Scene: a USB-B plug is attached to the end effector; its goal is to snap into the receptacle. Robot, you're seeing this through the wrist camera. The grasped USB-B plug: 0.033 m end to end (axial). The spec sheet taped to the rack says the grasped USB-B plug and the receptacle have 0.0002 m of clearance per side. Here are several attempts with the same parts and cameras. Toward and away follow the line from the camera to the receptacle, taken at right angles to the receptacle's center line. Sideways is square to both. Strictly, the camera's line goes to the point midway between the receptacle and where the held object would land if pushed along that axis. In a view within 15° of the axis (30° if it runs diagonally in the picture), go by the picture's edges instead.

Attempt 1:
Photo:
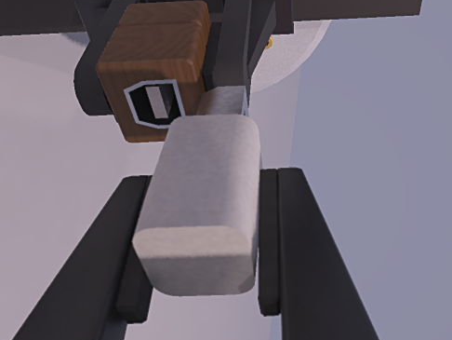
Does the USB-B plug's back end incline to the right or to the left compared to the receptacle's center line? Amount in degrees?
3° left
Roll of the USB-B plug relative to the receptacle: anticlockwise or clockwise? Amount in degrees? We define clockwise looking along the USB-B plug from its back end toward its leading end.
0°
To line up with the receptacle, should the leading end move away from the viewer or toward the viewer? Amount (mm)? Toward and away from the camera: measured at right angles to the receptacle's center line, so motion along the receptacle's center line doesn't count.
4.4 mm away
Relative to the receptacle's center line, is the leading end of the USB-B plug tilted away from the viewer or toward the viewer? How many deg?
2° away
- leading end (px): [226, 106]
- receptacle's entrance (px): [156, 105]

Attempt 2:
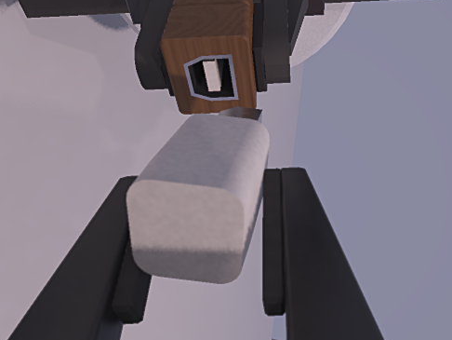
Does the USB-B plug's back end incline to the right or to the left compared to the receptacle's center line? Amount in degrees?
10° left
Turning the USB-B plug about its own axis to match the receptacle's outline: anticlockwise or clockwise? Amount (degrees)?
7° anticlockwise
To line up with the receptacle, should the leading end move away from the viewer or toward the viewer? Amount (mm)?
1.6 mm toward
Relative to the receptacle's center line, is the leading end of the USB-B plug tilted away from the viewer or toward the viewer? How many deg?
18° away
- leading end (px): [240, 128]
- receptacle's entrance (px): [211, 79]

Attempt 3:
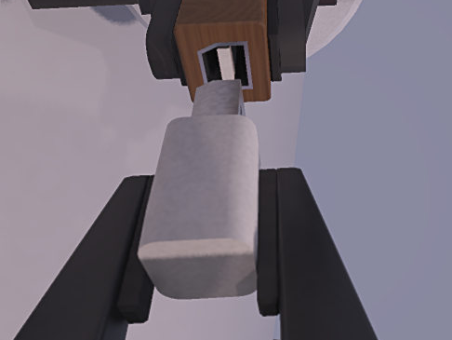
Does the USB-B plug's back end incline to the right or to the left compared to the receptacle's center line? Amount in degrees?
0°
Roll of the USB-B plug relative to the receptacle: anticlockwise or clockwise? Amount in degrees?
0°
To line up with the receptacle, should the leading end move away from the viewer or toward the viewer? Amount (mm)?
0.0 mm
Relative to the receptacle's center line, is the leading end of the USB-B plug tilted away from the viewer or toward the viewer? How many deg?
0°
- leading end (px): [221, 100]
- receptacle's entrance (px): [225, 67]

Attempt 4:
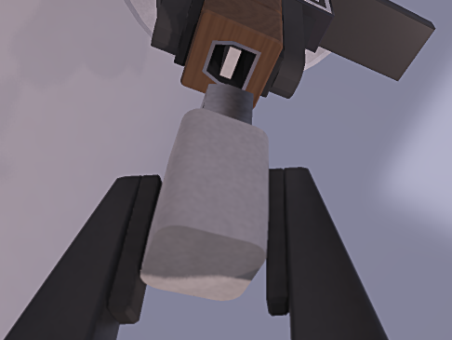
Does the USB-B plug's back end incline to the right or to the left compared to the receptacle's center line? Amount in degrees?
0°
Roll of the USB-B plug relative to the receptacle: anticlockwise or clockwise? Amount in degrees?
0°
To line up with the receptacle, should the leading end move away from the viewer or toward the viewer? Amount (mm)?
0.1 mm away
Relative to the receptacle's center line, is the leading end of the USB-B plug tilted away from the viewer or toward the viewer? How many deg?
0°
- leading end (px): [224, 104]
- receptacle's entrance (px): [230, 65]

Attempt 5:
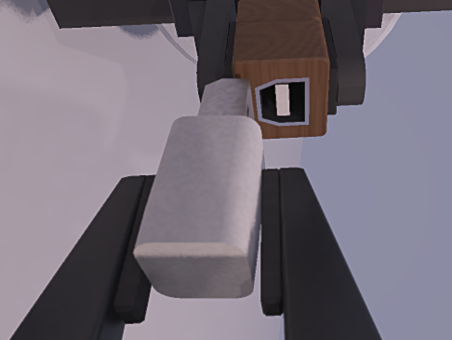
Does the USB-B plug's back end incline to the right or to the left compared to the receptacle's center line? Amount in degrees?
4° left
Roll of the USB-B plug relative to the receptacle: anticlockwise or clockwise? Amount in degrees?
0°
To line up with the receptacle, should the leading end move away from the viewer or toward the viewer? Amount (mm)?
1.3 mm away
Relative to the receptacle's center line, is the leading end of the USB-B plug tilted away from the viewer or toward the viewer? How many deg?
1° toward
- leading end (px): [230, 98]
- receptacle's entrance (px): [282, 103]

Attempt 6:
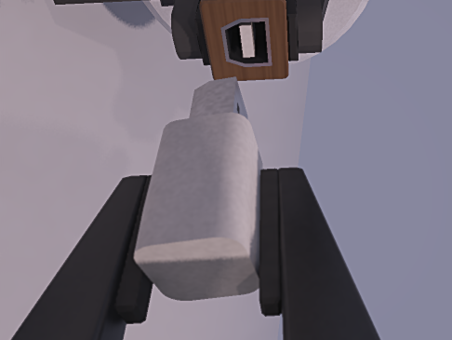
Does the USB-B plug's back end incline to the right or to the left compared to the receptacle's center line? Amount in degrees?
0°
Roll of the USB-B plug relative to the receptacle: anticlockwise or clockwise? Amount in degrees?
7° anticlockwise
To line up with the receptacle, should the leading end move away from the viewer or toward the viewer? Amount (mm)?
2.1 mm toward
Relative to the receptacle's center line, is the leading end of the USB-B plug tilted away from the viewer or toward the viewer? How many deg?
3° toward
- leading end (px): [221, 99]
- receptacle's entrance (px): [246, 43]

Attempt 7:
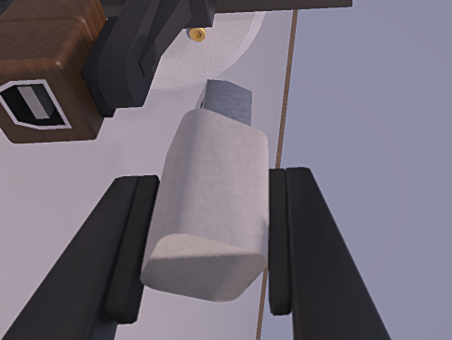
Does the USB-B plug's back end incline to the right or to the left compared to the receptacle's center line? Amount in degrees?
0°
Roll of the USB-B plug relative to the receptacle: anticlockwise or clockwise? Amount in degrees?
31° clockwise
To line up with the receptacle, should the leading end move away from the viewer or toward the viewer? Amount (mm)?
16.5 mm away
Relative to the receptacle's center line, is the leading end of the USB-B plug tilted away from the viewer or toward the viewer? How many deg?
0°
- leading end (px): [222, 100]
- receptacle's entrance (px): [31, 106]

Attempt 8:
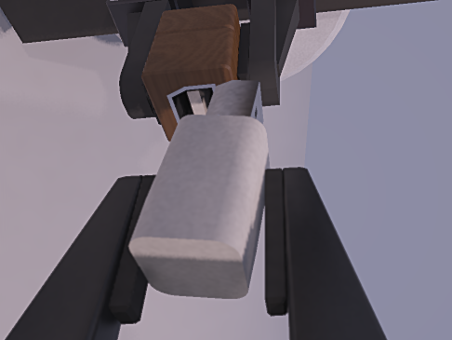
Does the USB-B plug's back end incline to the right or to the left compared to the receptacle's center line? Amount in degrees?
8° left
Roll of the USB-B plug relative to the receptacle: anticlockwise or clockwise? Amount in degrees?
3° clockwise
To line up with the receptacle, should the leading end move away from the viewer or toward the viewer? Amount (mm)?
7.5 mm away
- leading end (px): [240, 100]
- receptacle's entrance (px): [196, 108]
